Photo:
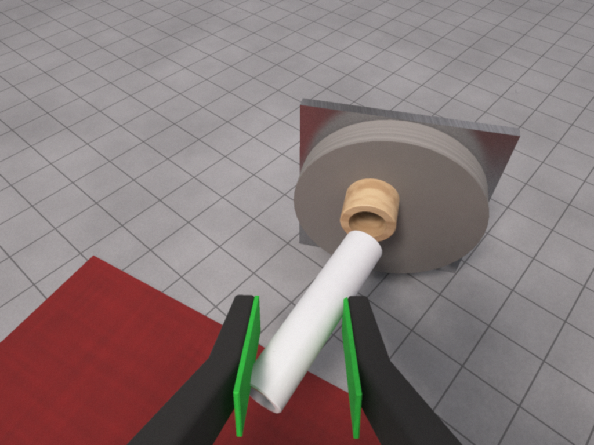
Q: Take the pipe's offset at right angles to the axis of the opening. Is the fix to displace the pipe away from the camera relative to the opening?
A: Yes
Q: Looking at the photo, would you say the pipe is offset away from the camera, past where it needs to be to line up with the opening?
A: No
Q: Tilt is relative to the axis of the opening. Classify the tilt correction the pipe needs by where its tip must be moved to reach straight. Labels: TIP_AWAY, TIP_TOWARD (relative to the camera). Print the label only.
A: TIP_AWAY
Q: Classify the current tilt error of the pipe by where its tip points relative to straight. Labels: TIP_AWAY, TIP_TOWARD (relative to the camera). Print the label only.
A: TIP_TOWARD
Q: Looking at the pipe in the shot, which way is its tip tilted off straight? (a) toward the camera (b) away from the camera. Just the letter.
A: a
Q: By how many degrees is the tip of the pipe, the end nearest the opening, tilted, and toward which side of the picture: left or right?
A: 19° to the right
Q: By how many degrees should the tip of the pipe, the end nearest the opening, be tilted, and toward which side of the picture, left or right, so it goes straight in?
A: 19° to the left
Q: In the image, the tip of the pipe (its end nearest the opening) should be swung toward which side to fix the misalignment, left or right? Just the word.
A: left
